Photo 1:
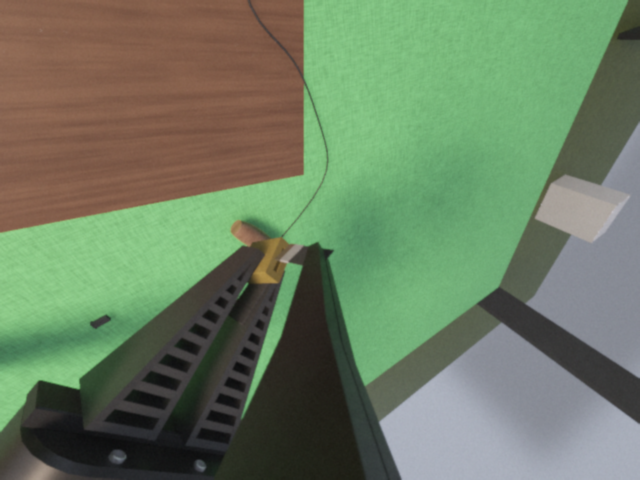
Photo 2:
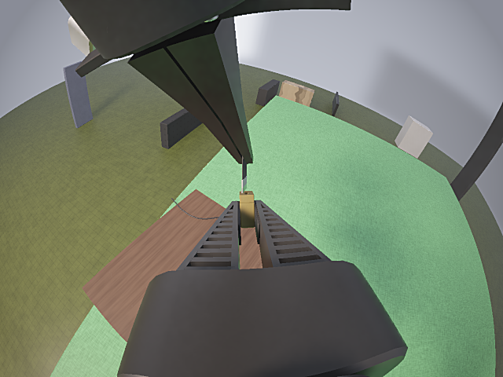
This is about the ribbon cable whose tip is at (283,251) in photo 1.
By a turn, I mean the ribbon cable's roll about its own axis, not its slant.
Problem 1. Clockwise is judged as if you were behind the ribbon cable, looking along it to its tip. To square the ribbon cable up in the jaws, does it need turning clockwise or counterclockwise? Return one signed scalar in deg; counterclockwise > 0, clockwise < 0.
+1
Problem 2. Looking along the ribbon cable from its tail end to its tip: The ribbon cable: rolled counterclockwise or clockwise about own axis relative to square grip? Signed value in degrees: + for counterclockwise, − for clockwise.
-1
